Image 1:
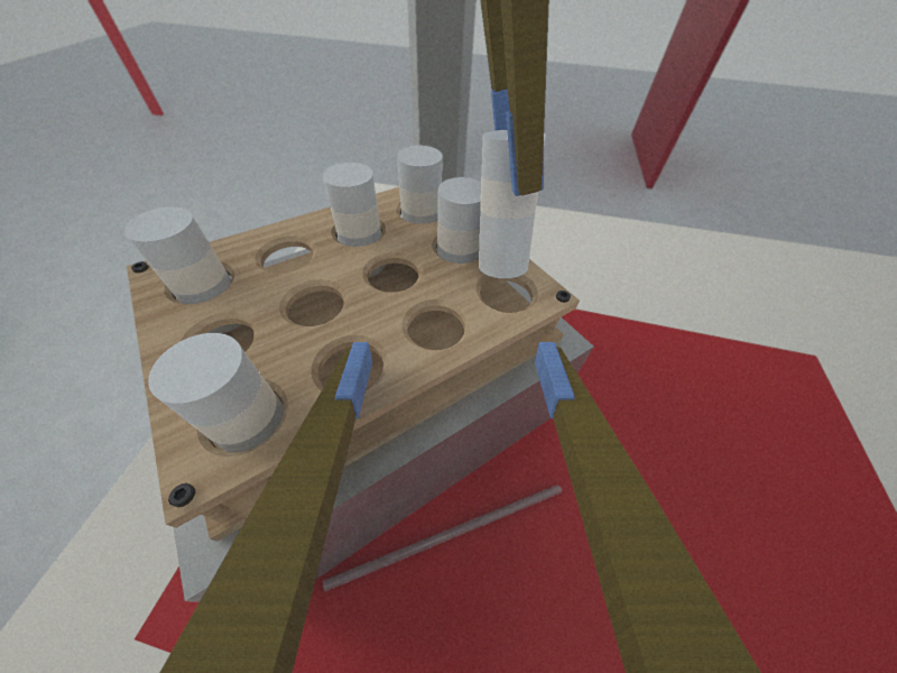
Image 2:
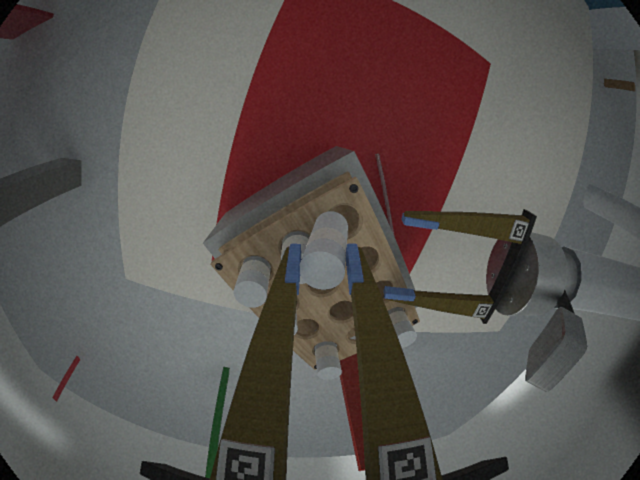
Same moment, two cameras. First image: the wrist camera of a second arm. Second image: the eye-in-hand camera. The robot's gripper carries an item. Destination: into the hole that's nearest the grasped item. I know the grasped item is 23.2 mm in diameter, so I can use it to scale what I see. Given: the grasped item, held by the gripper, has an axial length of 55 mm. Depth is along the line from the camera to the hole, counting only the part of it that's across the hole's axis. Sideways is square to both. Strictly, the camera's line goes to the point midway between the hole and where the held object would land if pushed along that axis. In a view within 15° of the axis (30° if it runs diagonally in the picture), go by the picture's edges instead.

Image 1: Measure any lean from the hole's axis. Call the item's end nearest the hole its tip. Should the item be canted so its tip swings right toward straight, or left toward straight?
Left
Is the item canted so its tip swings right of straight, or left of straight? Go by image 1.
Right
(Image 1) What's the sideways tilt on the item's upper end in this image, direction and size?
Left, 6°
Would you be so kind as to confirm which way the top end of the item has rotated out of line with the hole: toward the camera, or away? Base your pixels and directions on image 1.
Away
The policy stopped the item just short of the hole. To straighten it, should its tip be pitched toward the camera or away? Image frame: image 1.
Its tip should be pitched away from the camera.
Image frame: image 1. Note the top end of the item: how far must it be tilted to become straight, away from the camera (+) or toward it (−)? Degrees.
-12°
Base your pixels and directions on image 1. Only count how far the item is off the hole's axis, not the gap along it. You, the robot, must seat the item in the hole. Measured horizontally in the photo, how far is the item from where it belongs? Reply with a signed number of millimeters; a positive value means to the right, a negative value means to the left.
-4 mm
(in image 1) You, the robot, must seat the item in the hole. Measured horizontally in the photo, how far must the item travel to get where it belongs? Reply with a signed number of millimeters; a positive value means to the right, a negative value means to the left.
+4 mm
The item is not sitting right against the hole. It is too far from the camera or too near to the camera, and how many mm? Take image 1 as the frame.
Too far from the camera, by 9 mm.
